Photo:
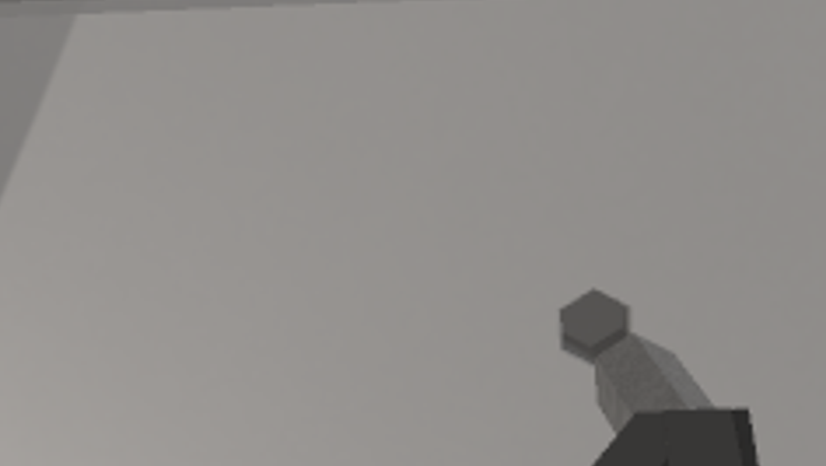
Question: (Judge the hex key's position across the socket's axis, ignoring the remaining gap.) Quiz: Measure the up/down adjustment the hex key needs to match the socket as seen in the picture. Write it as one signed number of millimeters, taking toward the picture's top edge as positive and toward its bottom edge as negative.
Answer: -6.1 mm
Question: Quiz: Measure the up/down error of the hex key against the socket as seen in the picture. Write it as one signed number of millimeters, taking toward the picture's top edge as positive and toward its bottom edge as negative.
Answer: +6.1 mm
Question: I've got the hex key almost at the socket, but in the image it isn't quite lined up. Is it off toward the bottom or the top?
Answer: top
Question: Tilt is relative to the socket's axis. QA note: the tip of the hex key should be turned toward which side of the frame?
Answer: Right
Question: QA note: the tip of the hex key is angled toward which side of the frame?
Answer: Left
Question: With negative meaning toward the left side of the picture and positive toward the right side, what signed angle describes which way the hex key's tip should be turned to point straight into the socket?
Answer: +5°
